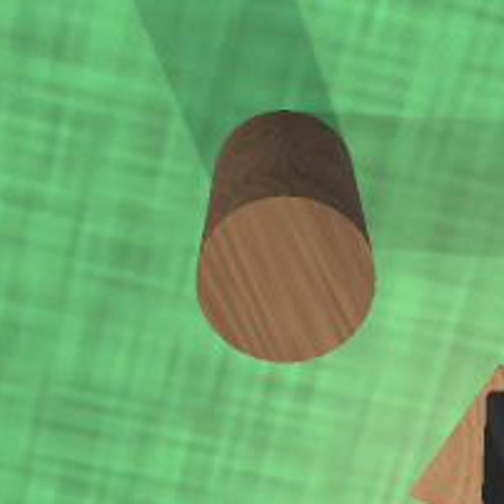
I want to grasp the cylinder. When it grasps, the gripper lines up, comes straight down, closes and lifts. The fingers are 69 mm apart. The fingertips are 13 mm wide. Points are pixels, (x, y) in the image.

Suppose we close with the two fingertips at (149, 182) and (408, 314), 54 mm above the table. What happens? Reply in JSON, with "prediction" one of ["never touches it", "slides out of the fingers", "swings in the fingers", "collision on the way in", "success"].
{"prediction": "success"}
